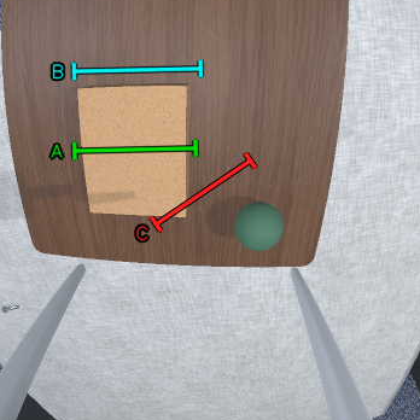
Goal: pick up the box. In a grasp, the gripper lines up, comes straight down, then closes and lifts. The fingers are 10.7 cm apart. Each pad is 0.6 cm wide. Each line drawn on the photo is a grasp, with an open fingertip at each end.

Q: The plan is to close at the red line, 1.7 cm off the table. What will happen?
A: A finger catches its edge, and pushes it aside.
